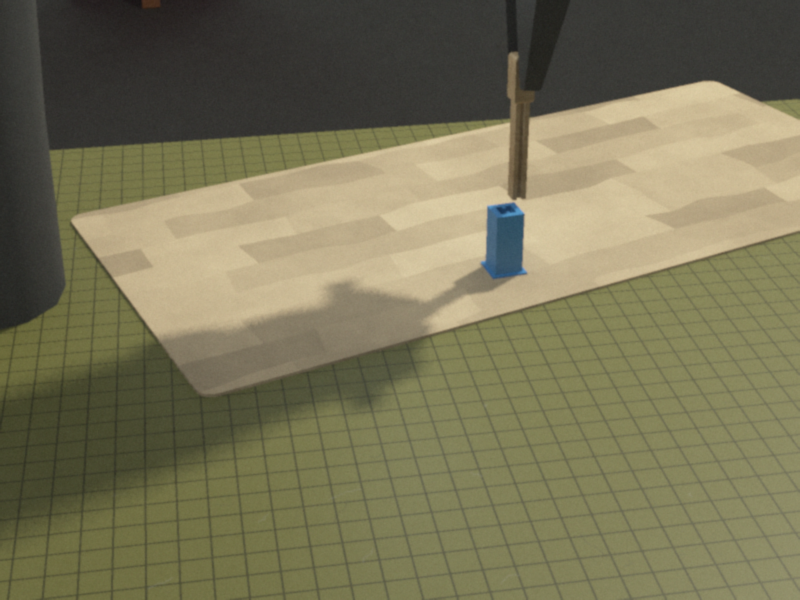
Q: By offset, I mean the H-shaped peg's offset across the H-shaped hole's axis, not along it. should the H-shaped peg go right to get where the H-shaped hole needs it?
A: no
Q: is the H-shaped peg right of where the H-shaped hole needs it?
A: yes
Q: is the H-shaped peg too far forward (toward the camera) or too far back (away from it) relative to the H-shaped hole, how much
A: too far back, 9.9 mm
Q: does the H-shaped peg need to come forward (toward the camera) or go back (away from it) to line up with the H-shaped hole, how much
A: forward, 9.9 mm
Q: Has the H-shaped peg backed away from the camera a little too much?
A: Yes
